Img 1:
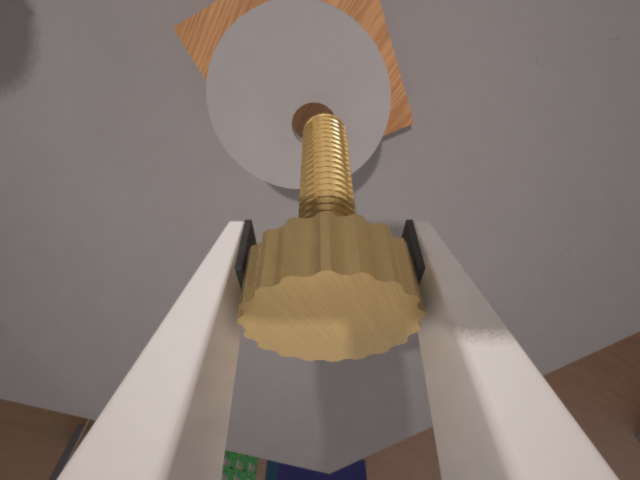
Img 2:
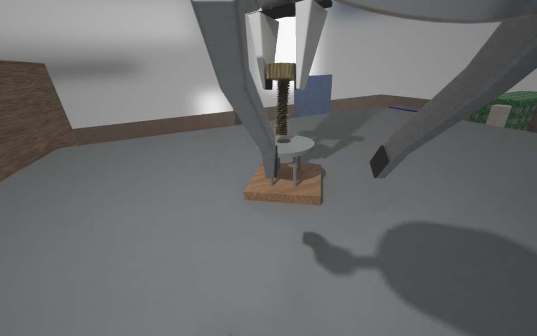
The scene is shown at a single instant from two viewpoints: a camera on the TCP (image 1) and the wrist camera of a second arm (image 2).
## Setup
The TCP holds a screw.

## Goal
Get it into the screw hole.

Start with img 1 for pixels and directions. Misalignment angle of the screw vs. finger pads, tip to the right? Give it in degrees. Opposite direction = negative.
0
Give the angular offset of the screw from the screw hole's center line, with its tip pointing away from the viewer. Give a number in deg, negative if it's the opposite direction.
-9
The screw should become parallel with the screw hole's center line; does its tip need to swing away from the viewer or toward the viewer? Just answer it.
away
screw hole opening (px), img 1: [314, 125]
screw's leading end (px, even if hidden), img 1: [324, 133]
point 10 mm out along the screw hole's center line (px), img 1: [313, 134]
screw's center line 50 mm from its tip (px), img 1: [326, 209]
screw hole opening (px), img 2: [284, 141]
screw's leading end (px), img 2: [281, 135]
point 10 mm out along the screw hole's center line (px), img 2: [283, 134]
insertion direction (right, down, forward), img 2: [0.06, 0.91, 0.41]
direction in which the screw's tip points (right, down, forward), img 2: [-0.03, 0.96, 0.29]
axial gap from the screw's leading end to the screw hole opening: 8.6 mm
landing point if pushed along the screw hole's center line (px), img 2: [281, 140]
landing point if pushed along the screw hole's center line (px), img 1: [324, 126]
